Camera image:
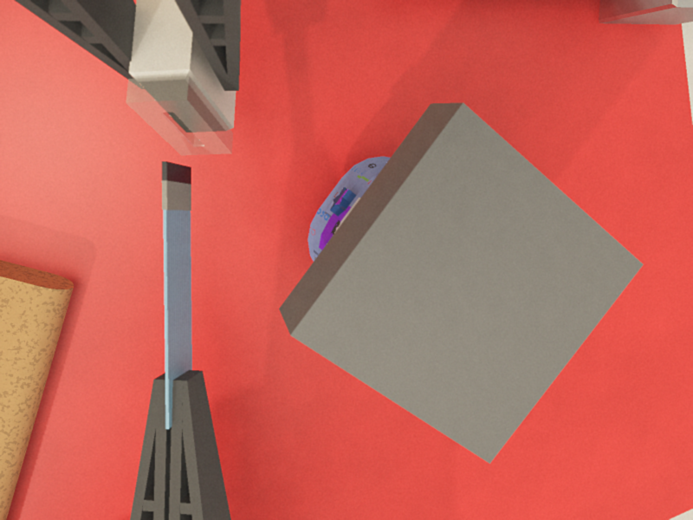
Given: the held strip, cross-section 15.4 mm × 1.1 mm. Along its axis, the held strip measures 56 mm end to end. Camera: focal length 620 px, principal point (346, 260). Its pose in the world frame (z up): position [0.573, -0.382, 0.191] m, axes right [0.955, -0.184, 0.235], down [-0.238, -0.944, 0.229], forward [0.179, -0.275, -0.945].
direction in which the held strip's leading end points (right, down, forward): [0.01, -1.00, -0.07]
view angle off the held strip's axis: 86°
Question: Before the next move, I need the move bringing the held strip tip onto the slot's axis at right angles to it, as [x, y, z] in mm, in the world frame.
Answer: [1.8, 2.4, 6.2]
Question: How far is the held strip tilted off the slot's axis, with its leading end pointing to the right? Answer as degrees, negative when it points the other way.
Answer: -5
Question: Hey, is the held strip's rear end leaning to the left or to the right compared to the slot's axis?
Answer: right
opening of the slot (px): (183, 130)
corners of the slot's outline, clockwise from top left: (161, 113), (172, 112), (203, 145), (193, 146)
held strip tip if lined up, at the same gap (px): (182, 153)
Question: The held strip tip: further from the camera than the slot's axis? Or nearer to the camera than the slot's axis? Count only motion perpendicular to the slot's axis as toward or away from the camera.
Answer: further
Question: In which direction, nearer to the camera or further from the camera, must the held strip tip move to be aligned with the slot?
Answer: nearer
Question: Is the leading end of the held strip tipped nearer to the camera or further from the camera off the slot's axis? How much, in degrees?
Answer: 16° nearer
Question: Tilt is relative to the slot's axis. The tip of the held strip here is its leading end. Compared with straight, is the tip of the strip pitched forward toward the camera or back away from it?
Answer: The tip is pitched forward toward the camera.
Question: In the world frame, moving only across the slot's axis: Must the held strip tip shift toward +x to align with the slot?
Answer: yes
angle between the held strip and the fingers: 0°
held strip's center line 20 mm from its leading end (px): (178, 255)
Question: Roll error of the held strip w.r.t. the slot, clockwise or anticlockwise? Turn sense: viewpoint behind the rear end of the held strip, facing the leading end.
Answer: clockwise
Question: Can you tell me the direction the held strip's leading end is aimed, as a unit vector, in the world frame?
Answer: [0.23, 0.96, -0.16]
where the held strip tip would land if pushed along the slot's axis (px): (178, 142)
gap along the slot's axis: 5.1 mm
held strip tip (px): (177, 164)
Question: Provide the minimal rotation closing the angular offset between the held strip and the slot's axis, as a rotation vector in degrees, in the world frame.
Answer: [-16, 3, -5]
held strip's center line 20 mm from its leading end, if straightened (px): (169, 253)
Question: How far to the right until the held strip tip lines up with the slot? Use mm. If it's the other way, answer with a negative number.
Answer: 0.8
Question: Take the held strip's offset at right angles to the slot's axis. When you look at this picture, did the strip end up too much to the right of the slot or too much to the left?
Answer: left
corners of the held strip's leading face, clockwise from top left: (161, 161), (166, 161), (191, 166), (186, 166)
